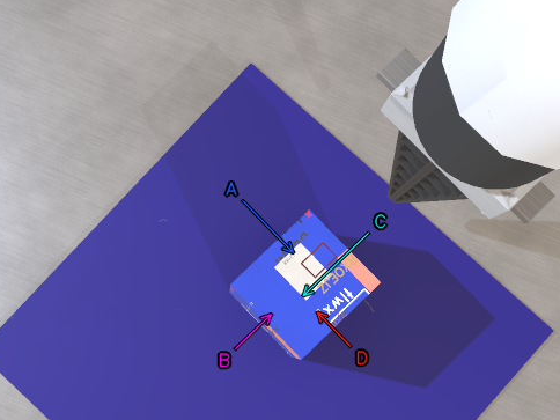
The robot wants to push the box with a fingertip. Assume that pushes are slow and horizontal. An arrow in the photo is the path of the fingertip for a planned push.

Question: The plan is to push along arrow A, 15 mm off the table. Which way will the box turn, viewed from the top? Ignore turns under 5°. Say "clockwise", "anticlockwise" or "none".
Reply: clockwise
